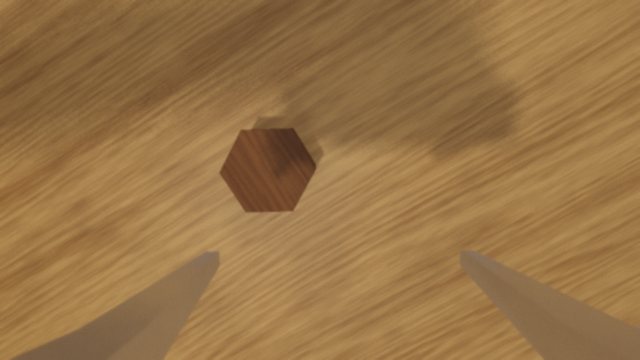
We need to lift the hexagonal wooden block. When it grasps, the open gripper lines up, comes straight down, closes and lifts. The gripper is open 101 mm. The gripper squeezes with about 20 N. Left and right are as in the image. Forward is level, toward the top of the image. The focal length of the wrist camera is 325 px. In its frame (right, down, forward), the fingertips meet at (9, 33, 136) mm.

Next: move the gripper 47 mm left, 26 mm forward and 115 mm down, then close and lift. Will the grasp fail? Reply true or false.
false

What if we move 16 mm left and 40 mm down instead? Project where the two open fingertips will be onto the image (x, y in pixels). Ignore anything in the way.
(211, 228) and (398, 227)

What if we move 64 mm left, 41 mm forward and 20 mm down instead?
(85, 156) and (307, 157)
